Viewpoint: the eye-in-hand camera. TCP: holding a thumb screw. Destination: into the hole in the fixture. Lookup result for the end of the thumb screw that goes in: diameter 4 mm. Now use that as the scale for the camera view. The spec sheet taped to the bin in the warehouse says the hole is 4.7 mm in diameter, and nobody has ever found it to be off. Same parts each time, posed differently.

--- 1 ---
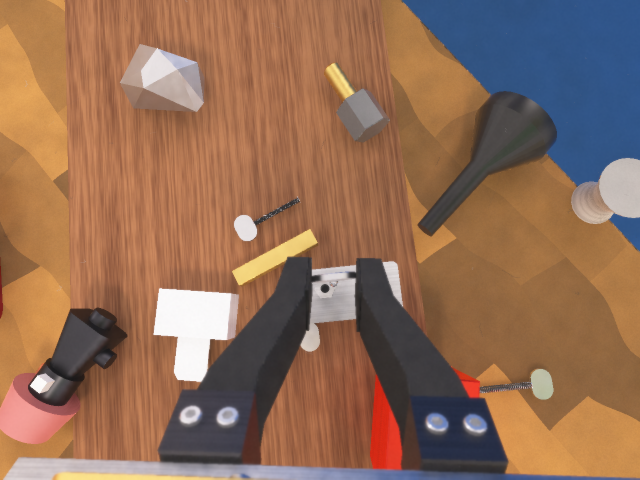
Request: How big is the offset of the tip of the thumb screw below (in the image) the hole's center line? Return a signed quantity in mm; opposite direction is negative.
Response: -1.5
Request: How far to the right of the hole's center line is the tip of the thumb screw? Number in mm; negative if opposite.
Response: 4.4
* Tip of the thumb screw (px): (333, 282)

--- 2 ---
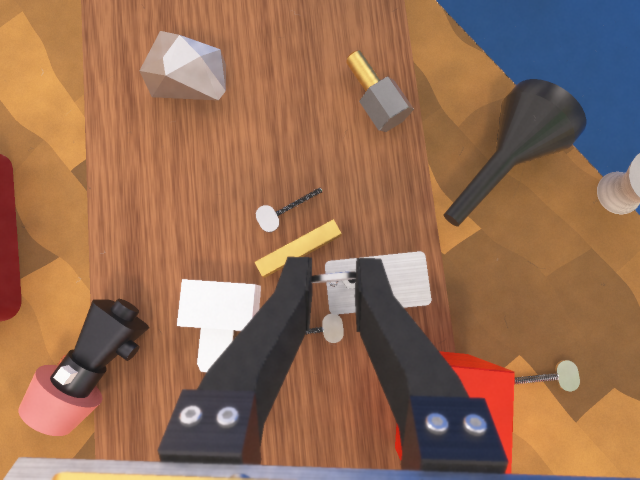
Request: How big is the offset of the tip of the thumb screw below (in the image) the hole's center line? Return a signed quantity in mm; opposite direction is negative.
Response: 3.0
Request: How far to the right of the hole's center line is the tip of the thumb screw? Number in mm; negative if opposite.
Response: -9.6
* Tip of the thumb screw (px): (333, 282)

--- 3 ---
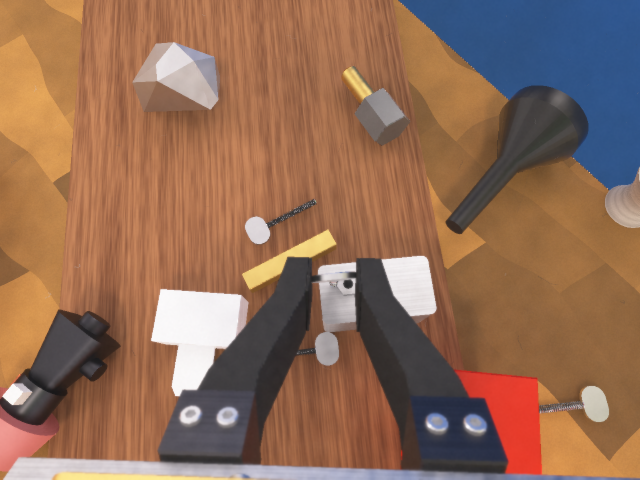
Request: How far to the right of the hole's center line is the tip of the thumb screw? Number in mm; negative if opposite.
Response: -6.7
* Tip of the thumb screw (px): (333, 282)

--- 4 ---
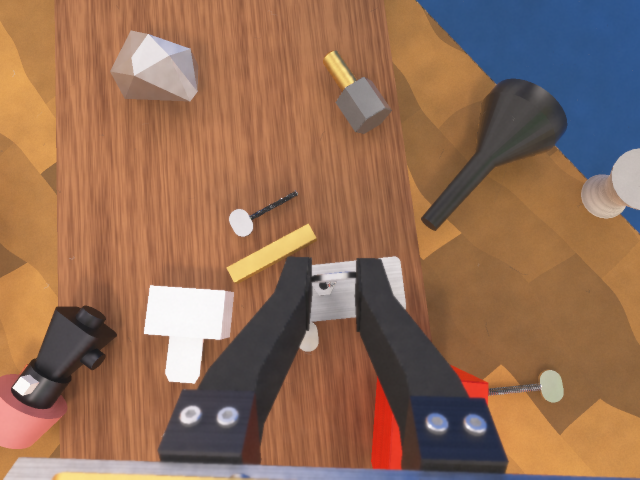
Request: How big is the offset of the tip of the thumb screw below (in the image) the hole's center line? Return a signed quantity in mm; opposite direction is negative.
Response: -0.1
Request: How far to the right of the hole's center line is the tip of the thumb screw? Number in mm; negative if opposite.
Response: 3.2
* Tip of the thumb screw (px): (330, 283)

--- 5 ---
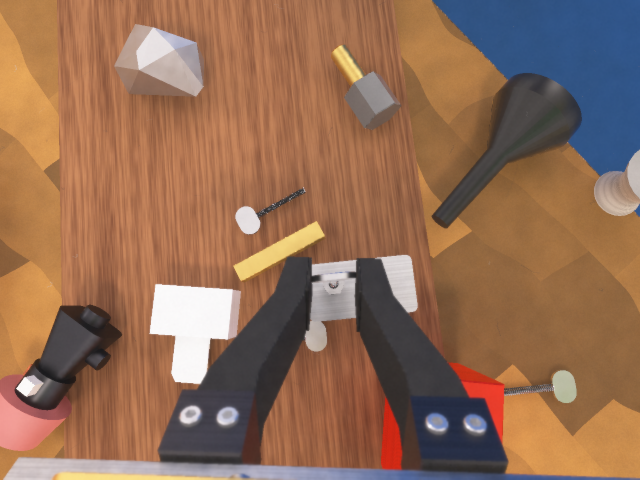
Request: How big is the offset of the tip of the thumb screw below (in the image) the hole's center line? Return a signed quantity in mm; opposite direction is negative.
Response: 0.0
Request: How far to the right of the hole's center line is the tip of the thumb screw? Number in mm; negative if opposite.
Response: 0.0
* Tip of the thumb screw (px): (333, 282)

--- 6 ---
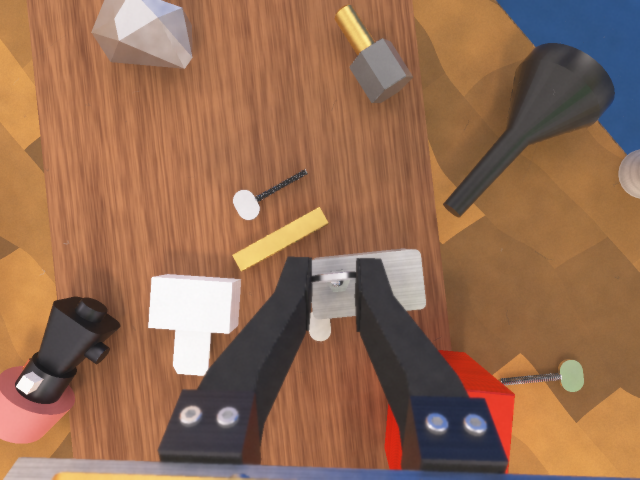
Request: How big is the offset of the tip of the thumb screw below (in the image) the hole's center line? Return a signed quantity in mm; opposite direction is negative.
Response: 0.5
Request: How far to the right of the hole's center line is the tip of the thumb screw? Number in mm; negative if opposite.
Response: -1.1
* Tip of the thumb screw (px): (335, 282)

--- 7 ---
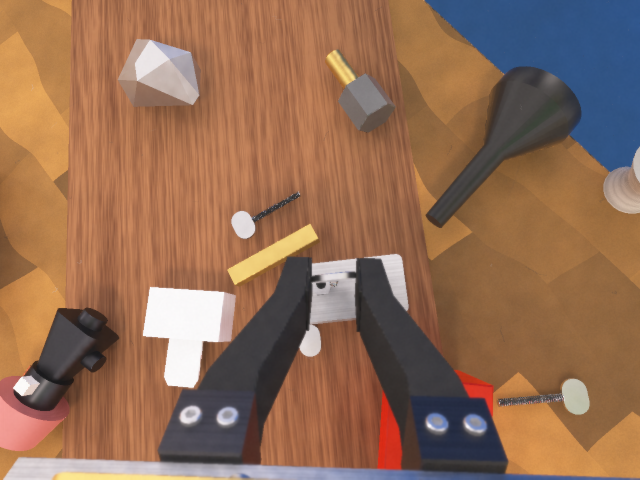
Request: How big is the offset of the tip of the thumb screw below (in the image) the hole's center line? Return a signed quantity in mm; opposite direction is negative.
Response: 0.1
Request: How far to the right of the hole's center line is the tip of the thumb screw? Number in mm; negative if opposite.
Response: 6.4
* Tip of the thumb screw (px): (333, 282)

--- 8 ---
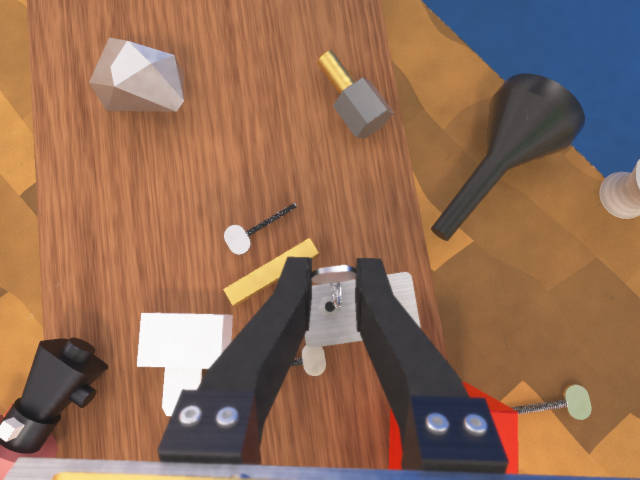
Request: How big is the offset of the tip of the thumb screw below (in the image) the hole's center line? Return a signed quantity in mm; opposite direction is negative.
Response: -1.4
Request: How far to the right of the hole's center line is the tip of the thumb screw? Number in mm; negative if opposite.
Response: 3.3
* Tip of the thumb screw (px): (337, 303)
